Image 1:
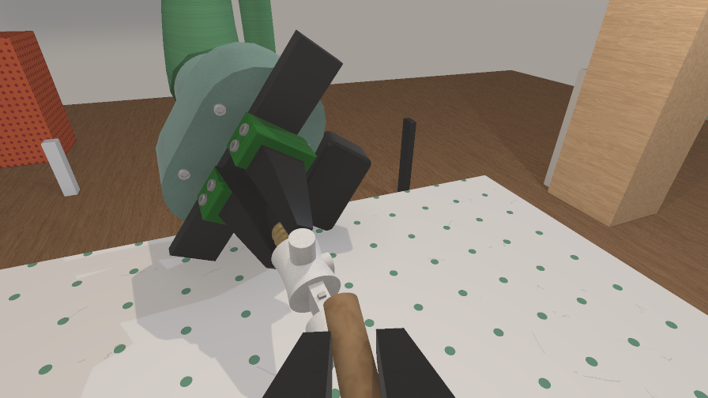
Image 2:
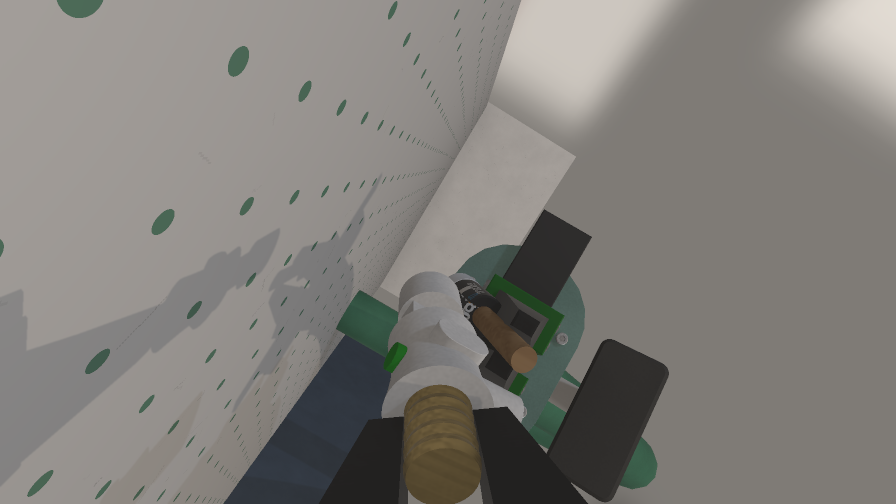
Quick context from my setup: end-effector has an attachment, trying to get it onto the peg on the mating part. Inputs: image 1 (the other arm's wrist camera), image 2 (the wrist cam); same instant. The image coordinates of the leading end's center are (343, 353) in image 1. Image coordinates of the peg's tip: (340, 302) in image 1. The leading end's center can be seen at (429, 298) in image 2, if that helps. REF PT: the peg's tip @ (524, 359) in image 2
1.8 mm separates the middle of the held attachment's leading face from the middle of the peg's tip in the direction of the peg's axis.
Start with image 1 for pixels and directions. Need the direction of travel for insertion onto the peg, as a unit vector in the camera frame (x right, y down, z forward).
[0.23, 0.70, -0.68]
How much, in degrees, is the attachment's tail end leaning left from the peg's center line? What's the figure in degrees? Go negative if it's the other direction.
13
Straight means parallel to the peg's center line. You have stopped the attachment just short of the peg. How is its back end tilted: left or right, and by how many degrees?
Left, 13°
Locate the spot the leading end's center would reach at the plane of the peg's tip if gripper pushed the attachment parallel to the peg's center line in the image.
(345, 359)
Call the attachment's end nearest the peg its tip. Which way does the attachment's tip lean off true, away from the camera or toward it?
Toward
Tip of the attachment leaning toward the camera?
Yes
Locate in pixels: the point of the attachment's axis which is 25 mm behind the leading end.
(311, 285)
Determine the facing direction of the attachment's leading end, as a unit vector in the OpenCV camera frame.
[0.44, 0.61, -0.66]
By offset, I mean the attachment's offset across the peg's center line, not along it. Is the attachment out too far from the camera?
Yes
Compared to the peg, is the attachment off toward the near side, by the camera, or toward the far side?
Toward the far side, 32.6 mm.
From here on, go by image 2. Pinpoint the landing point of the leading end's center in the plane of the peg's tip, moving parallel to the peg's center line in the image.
(427, 296)
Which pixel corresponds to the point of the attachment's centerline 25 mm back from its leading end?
(434, 357)
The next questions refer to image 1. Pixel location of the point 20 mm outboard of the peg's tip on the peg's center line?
(324, 231)
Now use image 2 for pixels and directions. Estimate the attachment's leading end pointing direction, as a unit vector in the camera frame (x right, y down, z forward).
[-0.07, -0.35, 0.93]
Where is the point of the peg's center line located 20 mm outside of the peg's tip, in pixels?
(560, 397)
